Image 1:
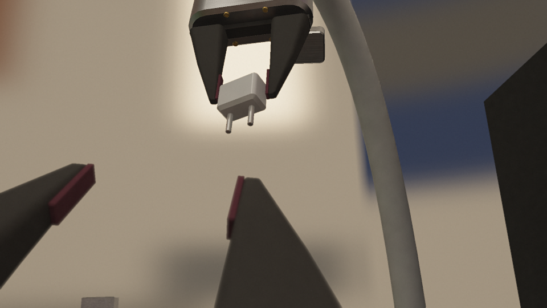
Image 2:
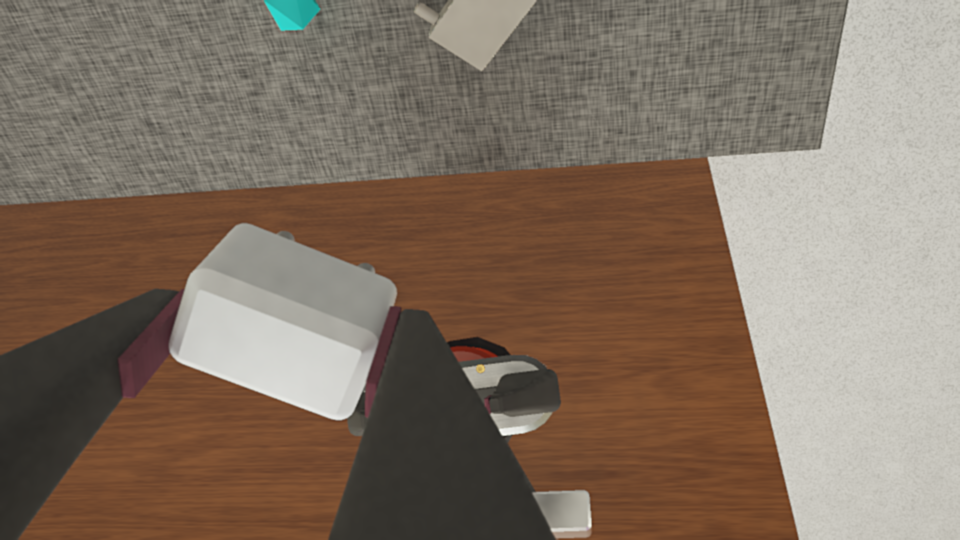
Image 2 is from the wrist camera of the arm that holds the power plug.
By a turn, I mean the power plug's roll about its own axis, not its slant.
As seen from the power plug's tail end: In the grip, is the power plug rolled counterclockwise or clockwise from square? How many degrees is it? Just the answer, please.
19° clockwise
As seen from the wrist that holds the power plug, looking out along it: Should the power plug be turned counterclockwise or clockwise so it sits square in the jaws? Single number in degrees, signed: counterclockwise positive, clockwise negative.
19
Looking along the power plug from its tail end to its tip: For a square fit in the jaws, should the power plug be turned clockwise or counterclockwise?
counterclockwise
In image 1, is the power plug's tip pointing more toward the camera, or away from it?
toward
